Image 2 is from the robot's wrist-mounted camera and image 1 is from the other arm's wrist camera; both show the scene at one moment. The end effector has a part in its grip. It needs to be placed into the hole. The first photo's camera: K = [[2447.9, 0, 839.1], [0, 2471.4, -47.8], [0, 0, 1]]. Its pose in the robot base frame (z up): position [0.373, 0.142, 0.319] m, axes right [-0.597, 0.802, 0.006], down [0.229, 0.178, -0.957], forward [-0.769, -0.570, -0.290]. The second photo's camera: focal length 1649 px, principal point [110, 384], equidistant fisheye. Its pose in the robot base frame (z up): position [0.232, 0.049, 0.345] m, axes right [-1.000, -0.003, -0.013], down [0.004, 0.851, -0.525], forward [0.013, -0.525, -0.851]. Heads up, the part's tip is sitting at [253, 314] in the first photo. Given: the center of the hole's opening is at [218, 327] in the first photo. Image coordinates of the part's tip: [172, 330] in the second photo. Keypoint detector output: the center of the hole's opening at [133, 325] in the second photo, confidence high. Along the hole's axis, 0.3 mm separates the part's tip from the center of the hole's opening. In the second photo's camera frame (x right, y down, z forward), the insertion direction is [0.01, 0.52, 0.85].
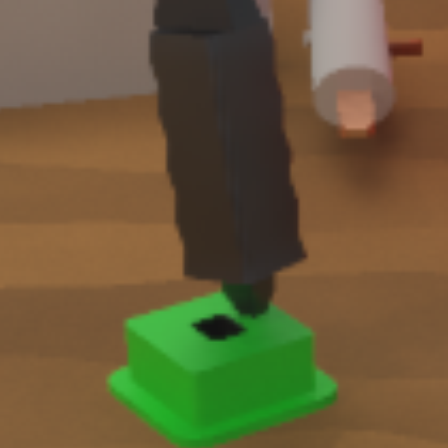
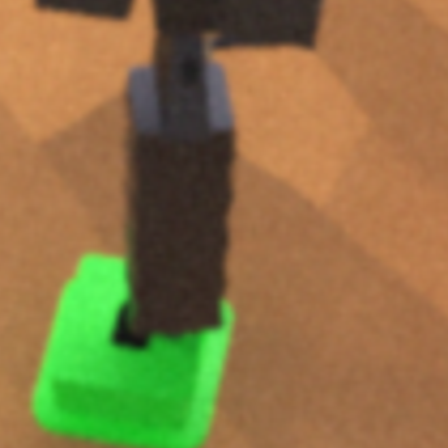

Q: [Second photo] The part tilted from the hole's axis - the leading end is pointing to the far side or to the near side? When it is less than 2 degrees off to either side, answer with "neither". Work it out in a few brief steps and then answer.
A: If it were straight, the part would be seen about 34° from end-on
It's seen about 42° from end-on
Its rear end leans 42 - 34 = 8° to the far side, so its leading end points to the near side
So: Near side

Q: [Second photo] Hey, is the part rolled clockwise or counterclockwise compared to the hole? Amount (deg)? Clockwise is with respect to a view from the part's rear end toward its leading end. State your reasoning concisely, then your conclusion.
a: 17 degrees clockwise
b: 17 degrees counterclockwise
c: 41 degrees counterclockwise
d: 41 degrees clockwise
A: Across its leading end, its midline runs from [163, 331] to [180, 330]
Matched to the hole, that would run from [163, 329] to [180, 332]
So it's rolled about 17° counterclockwise
So: b

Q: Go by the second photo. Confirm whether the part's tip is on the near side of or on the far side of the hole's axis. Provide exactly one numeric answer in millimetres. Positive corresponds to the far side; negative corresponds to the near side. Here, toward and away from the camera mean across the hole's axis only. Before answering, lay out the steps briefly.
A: The second photo: leading end at [172, 330], hole at [133, 325]
The first photo: leading end at [253, 314], hole at [218, 327]
Let g be the gap along the axis, d the offset away from the second photo's camera, and s the offset to the right in the second photo
s ≈ 3.7 mm
In the second photo it looks -0.5 mm out along the axis: 0.56 g + 0.83 d - 0.02 s = -0.5
In the first photo it looks 1.0 mm out along the axis: 0.91 g + 0.34 d + 0.25 s = 1.0
Solving: g = 0.4 mm, d = -0.8 mm
So: -0.8

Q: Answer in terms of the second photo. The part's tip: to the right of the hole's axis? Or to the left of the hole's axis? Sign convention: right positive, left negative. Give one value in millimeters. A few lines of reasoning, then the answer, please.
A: Leading end at [172, 330], hole at [133, 325]
Gap along the axis ≈ 0.3 mm
Pushed straight in, it lands at [172, 332]
Its miss has a component of 38.3 px right
Scale that way ≈ 10.41 px/mm
Offset = 38.3 / 10.41 = 3.7 mm
So: 3.7
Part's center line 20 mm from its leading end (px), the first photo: [223, 119]
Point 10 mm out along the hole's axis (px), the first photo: [211, 233]
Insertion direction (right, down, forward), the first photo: [-0.01, 0.96, 0.29]
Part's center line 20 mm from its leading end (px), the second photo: [177, 179]
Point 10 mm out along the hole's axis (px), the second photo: [133, 265]
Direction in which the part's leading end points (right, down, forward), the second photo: [0.00, 0.64, 0.77]
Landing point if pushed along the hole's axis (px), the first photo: [253, 317]

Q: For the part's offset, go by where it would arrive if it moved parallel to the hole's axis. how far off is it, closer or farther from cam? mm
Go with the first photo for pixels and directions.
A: farther, 1.6 mm

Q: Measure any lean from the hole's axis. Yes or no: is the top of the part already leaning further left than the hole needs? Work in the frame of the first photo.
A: yes

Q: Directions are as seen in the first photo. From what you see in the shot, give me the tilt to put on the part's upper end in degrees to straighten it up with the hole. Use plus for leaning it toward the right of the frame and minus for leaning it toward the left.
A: 5°

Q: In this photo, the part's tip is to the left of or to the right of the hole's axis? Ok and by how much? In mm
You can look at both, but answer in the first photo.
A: 3.4 mm right

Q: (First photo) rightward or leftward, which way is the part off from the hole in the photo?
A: rightward
